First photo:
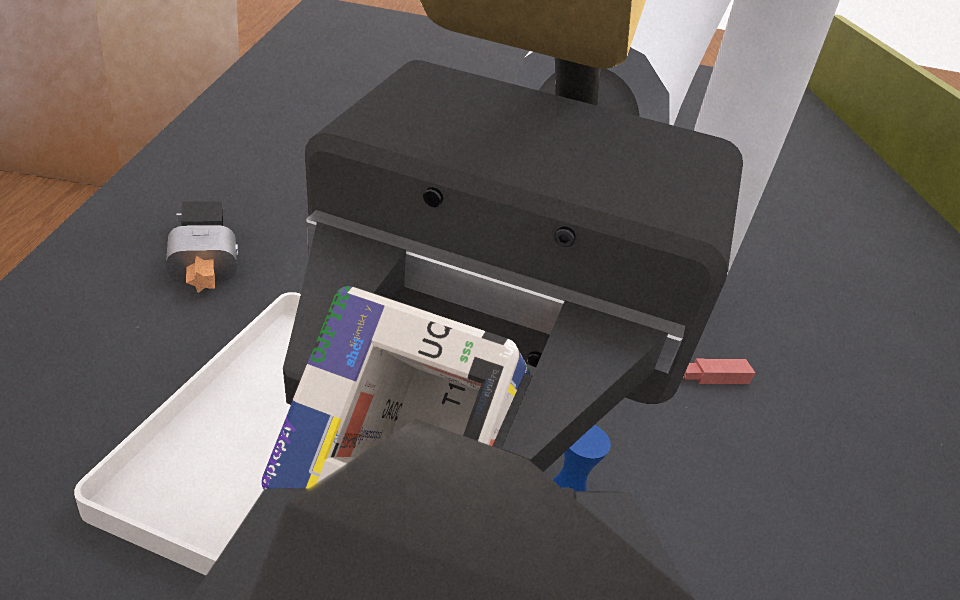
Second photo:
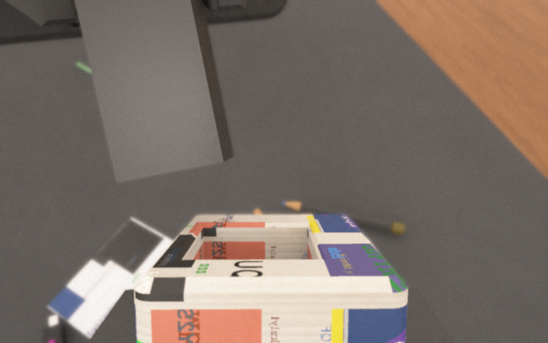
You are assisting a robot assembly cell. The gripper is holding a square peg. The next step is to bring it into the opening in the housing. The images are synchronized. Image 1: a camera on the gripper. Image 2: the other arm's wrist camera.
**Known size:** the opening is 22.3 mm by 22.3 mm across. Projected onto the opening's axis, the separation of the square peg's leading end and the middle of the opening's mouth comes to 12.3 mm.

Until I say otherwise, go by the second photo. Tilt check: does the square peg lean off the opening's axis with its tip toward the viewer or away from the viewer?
toward
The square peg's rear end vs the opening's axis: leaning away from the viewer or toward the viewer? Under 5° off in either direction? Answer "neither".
neither
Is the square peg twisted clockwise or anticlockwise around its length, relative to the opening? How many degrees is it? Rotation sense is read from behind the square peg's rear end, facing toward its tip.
0°
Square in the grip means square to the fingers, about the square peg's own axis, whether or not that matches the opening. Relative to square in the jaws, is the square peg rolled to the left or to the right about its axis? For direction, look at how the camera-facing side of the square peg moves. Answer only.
left
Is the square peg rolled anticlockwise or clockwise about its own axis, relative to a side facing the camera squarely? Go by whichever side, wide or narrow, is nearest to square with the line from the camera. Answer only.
clockwise
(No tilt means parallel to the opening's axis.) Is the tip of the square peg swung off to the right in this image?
Yes.
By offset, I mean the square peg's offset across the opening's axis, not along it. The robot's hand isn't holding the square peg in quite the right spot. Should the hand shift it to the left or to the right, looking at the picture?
It should shift it to the right.
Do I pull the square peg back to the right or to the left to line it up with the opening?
right
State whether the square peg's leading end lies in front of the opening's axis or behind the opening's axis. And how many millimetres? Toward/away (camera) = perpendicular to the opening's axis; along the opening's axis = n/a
behind, 10.3 mm
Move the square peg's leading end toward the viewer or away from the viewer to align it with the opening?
toward
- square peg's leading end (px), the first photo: (451, 496)
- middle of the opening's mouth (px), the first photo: (404, 420)
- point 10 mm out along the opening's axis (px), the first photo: (391, 417)
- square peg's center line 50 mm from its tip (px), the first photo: (450, 576)
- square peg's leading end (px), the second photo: (182, 167)
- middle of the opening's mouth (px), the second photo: (252, 238)
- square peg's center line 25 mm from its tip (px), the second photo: (155, 43)
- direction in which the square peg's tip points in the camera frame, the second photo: [0.19, 0.98, 0.09]
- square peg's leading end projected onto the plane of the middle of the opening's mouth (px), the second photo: (183, 227)
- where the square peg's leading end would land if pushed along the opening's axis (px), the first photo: (462, 492)
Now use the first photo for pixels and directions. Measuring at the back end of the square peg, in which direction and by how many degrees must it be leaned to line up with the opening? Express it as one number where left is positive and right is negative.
+10°
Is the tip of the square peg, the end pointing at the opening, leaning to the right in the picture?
No
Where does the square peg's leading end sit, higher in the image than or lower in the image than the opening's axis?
lower
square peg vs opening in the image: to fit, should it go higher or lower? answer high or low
high
